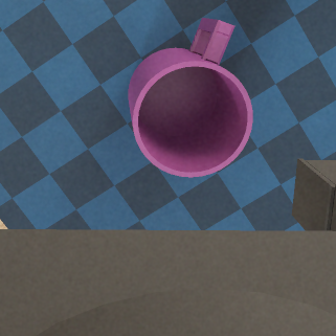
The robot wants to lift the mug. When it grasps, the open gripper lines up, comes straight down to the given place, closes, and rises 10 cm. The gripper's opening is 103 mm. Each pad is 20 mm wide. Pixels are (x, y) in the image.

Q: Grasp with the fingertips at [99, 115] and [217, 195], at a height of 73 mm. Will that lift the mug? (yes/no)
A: no
